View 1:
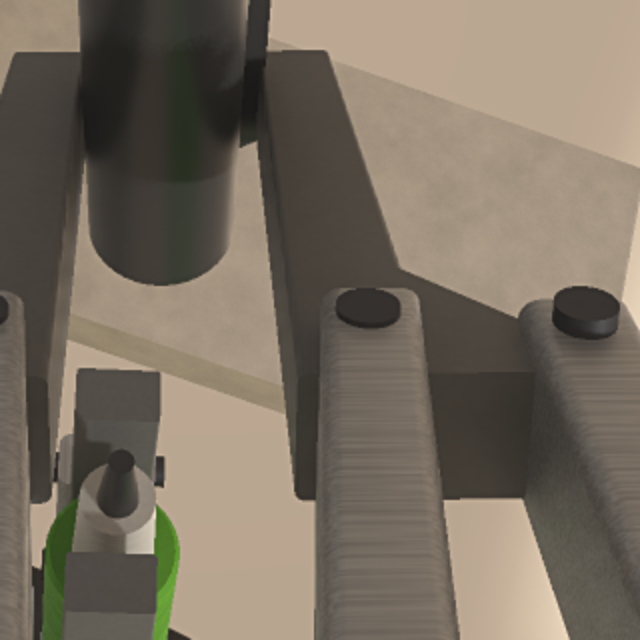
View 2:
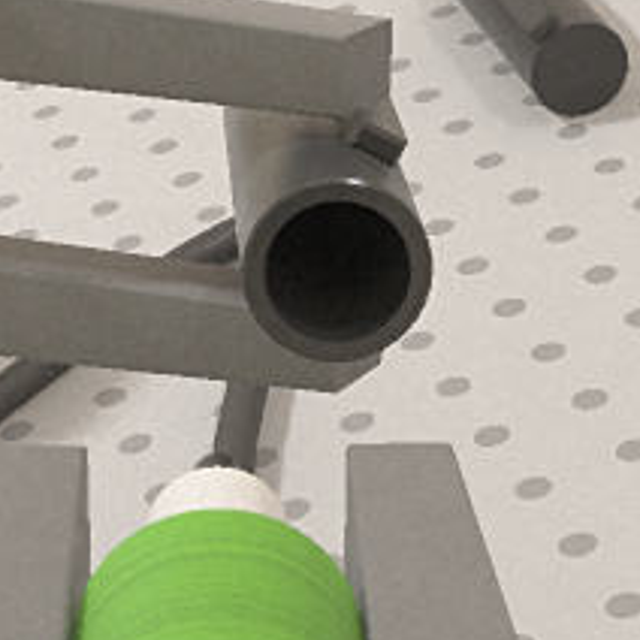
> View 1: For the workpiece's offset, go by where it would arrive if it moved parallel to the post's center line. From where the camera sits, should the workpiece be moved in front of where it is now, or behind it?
in front
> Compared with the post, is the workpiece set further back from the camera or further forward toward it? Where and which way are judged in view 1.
Further back
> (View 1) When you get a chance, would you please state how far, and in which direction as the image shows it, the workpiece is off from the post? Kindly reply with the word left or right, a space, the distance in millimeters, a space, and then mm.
right 2 mm
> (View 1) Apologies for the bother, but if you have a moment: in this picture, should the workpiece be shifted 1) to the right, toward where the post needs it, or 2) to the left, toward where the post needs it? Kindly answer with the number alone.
2
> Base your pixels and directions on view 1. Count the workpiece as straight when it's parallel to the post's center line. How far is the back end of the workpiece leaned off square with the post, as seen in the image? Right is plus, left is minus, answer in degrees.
-3°
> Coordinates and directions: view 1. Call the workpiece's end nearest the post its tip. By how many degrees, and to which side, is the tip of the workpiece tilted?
3° to the right
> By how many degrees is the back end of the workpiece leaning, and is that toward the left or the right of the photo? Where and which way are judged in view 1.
3°, toward the left.
